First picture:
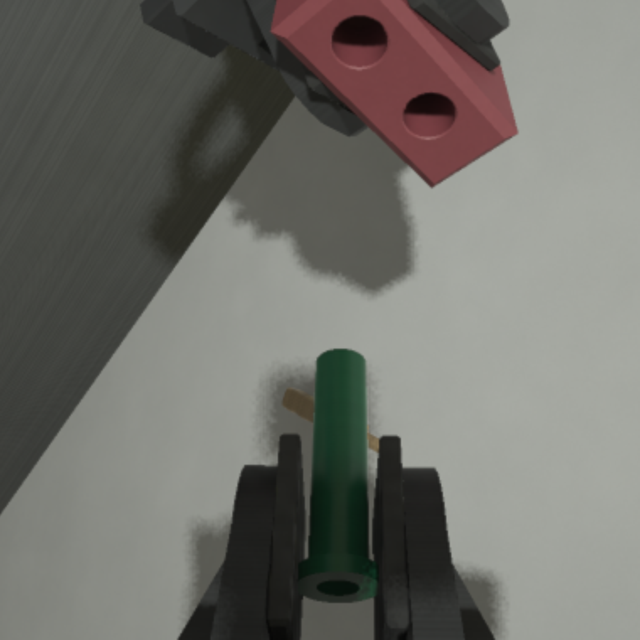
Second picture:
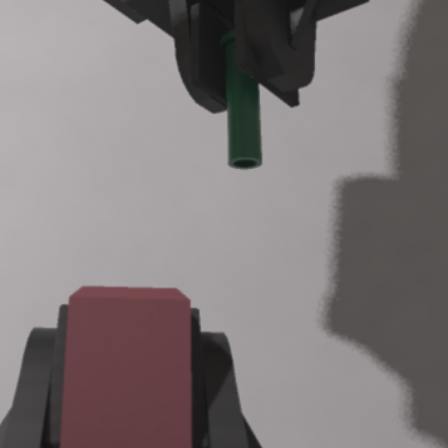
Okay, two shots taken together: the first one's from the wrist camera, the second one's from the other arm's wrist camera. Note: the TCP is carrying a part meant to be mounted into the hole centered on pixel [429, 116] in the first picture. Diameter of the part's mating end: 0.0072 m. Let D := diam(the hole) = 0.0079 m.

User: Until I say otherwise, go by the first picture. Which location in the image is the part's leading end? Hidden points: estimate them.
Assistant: (341, 363)
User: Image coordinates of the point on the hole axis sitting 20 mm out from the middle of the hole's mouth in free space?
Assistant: (439, 202)
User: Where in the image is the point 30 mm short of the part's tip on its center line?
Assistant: (338, 582)
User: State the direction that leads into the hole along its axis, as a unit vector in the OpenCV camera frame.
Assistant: [0.03, -0.68, 0.74]
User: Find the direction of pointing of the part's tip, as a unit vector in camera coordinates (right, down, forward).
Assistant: [0.01, -0.71, 0.70]
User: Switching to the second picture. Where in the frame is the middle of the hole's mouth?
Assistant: (126, 299)
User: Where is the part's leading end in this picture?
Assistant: (245, 163)
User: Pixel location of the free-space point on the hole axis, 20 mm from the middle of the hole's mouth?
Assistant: (129, 193)
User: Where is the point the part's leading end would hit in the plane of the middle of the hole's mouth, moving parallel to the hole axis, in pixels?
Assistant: (251, 305)
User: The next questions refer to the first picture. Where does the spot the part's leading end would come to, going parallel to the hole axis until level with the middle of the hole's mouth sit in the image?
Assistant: (345, 225)
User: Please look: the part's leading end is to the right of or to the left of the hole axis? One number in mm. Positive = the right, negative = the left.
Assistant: -14
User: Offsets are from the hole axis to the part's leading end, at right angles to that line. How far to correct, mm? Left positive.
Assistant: -14 mm
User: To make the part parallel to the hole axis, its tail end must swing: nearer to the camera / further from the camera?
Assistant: Nearer
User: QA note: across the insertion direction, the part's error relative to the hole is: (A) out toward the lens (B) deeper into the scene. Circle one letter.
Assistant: B
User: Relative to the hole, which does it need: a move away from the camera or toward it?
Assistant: toward
